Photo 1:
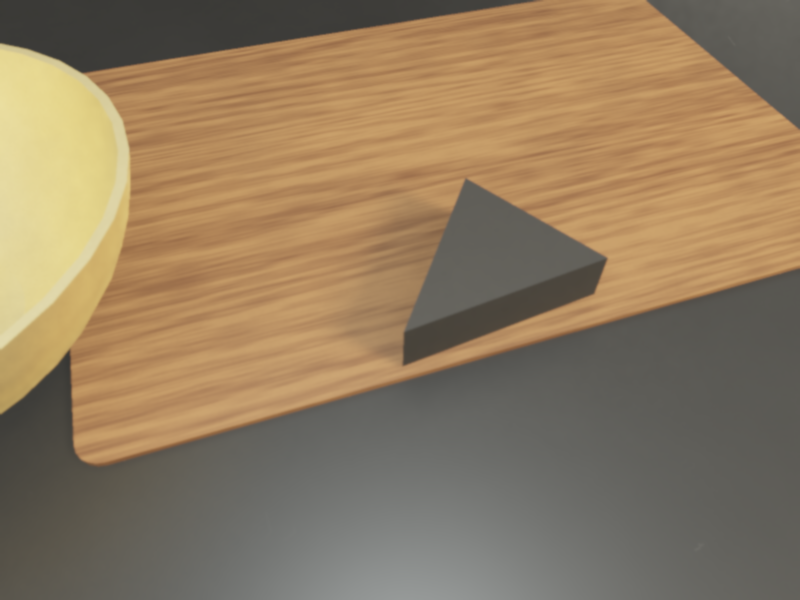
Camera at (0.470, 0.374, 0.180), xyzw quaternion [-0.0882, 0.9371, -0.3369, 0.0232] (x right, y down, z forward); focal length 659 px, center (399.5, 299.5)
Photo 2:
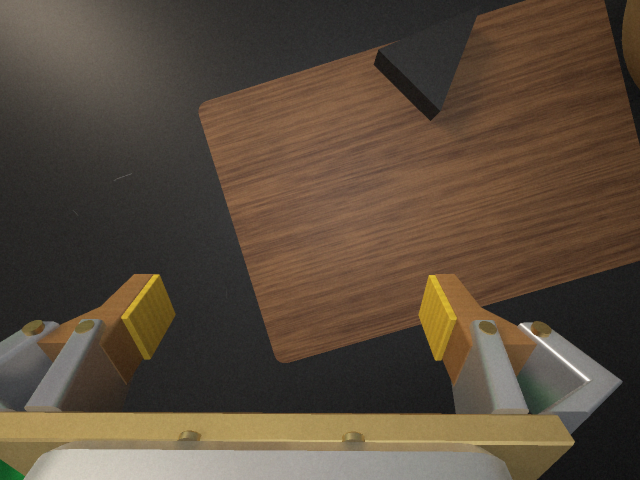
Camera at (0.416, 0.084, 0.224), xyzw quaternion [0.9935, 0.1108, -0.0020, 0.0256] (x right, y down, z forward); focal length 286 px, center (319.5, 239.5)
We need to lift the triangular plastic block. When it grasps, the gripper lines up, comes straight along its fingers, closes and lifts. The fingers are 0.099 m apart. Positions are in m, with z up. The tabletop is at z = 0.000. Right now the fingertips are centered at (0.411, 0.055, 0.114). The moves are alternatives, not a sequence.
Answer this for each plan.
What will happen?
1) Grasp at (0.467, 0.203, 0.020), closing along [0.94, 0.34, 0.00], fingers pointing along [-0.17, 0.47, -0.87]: It slips out of the fingers as they lift.
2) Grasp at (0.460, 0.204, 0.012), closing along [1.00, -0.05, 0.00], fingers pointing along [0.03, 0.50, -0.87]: It's held firmly, and lifts cleanly.
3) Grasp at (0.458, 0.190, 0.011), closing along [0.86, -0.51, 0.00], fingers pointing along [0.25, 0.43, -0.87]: It's held firmly, and lifts cleanly.
